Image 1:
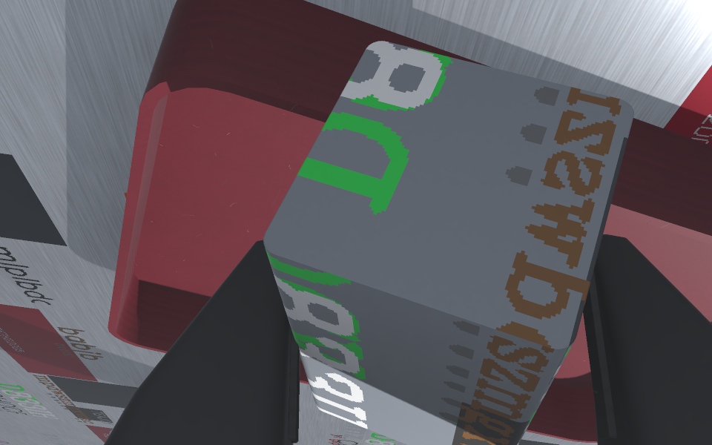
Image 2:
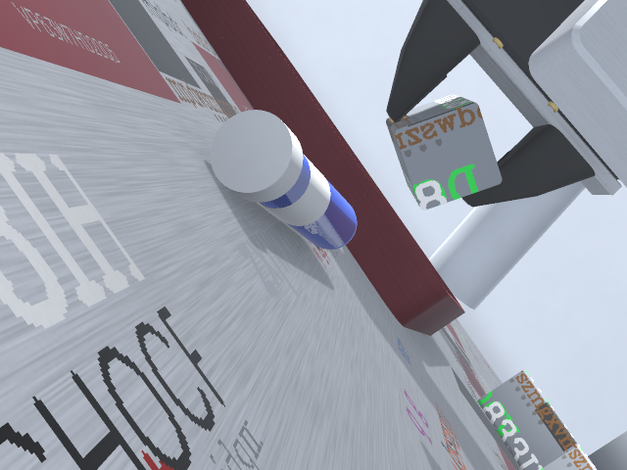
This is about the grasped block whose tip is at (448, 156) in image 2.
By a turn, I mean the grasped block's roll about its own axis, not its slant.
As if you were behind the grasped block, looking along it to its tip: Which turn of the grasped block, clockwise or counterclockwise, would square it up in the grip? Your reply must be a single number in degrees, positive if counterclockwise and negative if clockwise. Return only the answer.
-23
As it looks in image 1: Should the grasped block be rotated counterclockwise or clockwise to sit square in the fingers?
Counterclockwise
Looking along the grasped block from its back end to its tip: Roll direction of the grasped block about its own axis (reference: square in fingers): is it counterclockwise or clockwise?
Counterclockwise
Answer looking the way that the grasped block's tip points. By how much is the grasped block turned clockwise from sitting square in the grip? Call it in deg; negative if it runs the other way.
-23
